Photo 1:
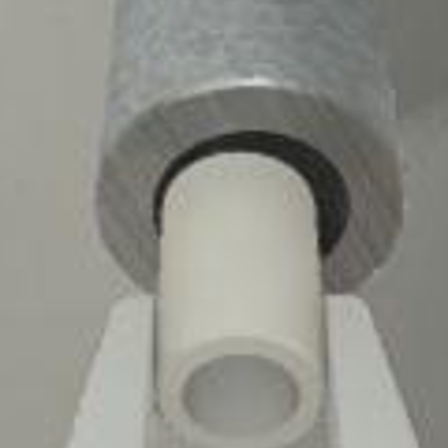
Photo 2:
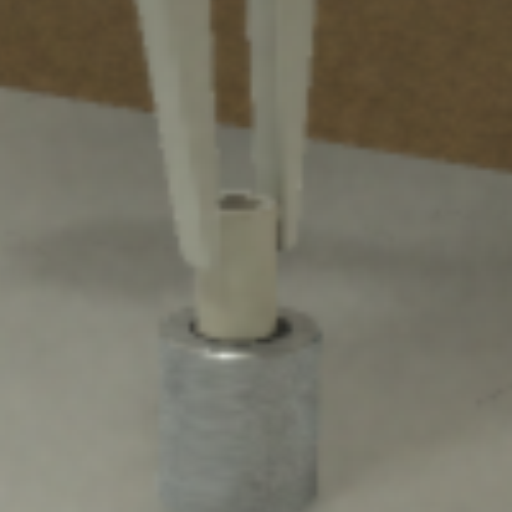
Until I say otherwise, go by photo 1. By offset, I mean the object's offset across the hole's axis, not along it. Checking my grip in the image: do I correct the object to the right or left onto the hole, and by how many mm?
Right, 1 mm
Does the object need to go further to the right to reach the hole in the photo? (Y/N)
Y
